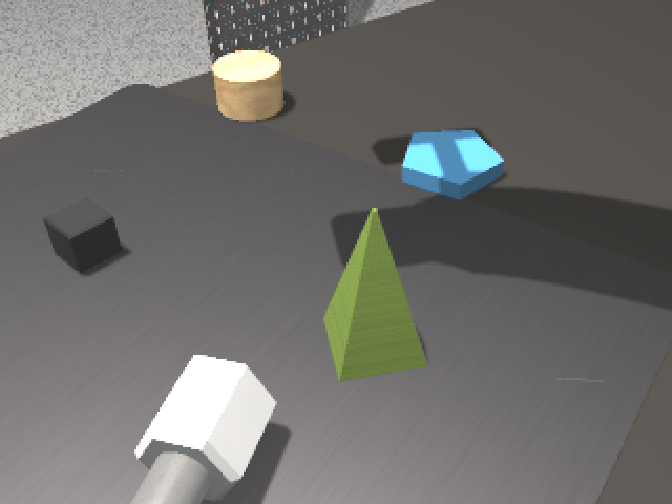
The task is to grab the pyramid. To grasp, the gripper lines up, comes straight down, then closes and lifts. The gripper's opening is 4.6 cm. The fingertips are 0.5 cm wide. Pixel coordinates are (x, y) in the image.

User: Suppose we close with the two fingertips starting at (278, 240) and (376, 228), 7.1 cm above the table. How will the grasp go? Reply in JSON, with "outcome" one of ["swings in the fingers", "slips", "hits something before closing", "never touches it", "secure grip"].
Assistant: {"outcome": "hits something before closing"}
